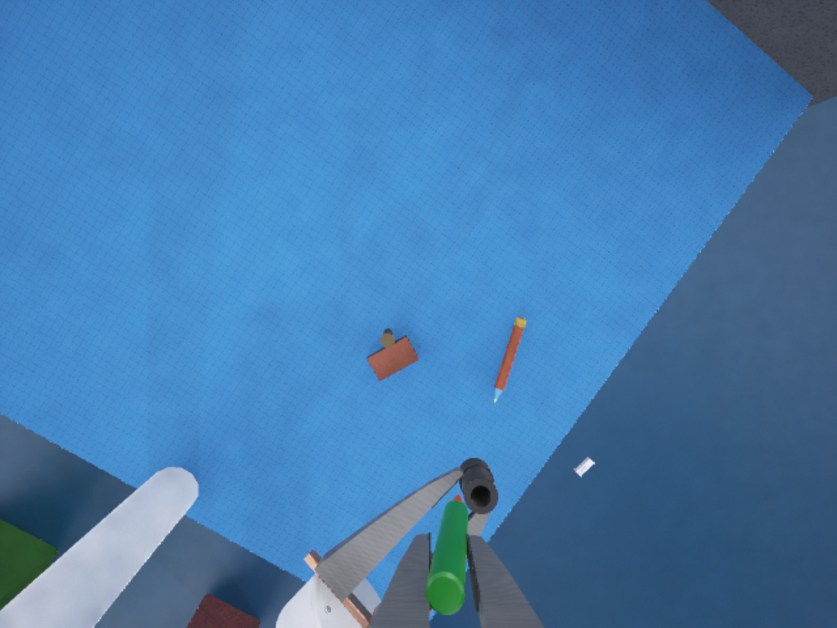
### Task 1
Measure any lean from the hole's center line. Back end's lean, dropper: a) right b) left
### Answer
b
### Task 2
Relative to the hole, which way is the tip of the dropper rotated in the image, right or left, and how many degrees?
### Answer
Right, 4 degrees
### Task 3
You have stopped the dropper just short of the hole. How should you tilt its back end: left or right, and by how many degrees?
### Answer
Right, 4°
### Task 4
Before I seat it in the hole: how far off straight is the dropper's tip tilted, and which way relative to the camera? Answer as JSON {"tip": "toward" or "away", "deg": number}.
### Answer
{"tip": "away", "deg": 3}
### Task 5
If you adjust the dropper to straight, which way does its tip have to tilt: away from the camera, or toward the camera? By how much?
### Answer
Toward the camera, 3 degrees
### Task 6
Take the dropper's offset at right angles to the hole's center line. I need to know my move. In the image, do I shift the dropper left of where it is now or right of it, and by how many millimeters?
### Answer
Right of it, 13.6 mm
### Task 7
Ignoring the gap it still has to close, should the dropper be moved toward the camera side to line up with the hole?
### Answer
No
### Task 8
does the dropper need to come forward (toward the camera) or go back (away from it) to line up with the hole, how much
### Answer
back, 10.4 mm
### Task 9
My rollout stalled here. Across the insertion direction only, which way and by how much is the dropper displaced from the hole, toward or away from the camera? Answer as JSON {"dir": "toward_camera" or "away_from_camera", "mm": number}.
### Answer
{"dir": "toward_camera", "mm": 10.4}
